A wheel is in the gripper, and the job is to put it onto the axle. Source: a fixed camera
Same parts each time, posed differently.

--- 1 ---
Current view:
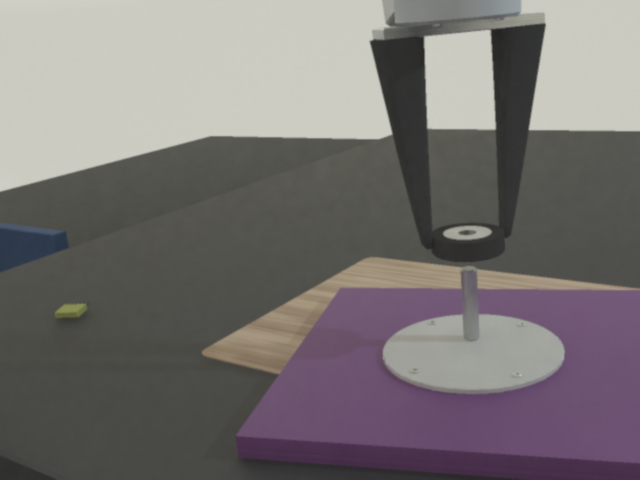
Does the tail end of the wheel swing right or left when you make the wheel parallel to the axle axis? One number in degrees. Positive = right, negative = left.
0

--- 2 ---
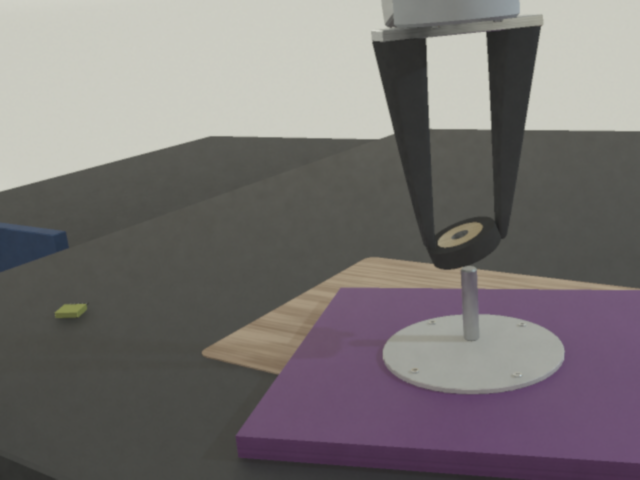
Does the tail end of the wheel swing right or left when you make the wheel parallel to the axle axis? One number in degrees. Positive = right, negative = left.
20

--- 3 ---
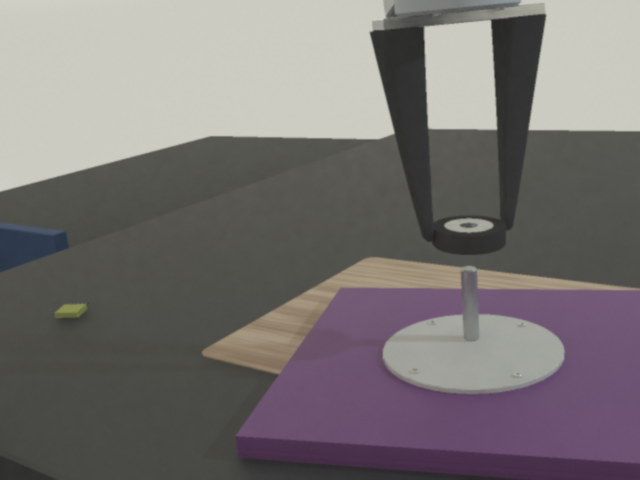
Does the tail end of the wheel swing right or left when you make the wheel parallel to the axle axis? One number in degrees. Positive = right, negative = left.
-2

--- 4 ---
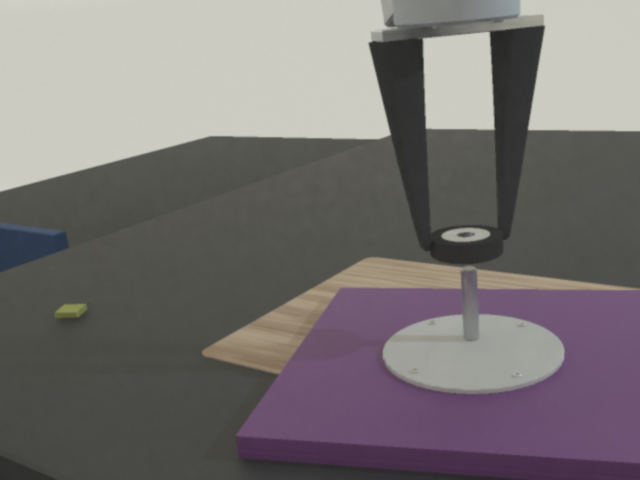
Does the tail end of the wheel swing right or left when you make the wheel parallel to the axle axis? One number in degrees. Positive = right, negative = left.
0

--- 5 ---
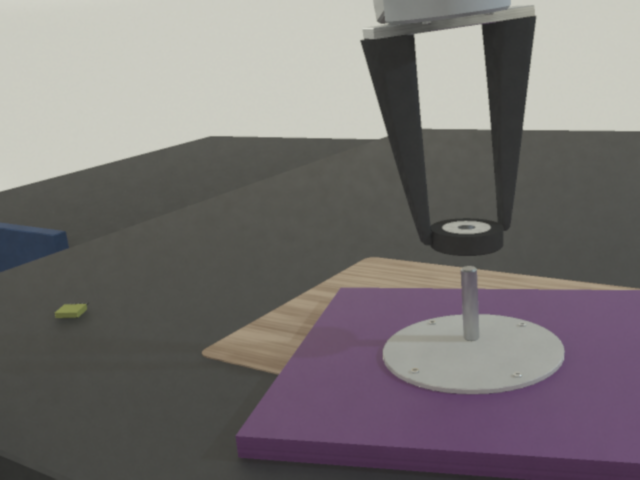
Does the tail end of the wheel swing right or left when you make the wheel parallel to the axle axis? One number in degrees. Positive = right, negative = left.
-2

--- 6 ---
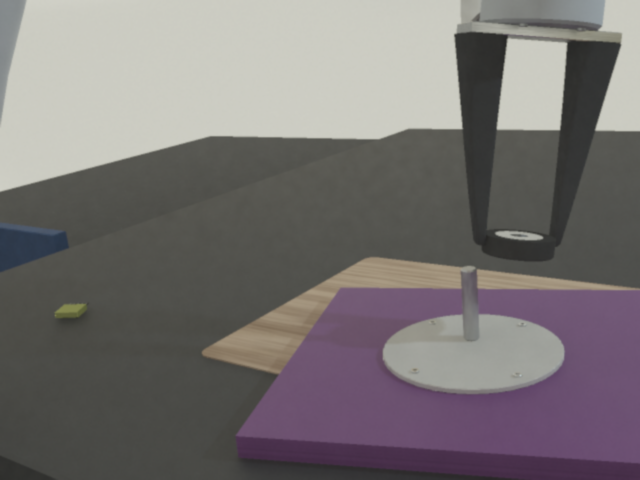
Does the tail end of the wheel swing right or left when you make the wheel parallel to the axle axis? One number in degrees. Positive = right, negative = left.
-7

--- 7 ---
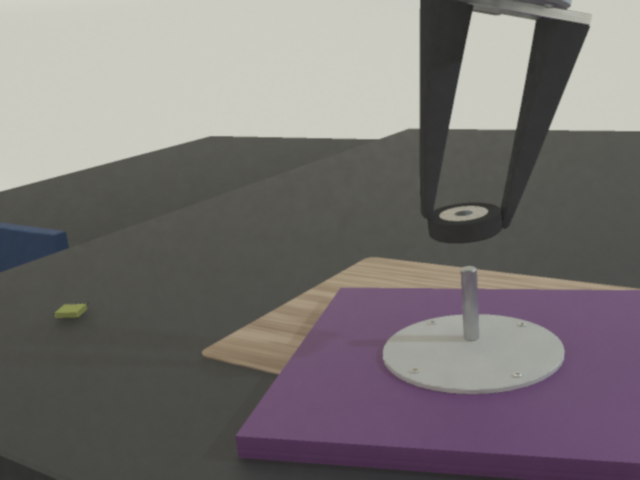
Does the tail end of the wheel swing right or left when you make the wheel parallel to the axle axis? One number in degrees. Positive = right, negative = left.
3

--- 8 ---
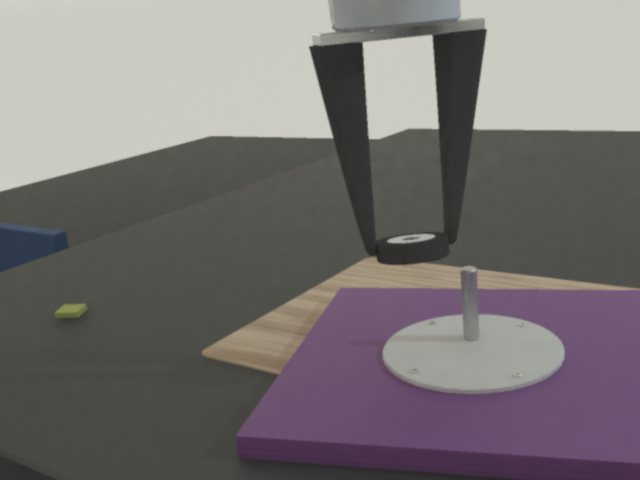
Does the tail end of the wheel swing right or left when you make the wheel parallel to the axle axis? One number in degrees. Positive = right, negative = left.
3
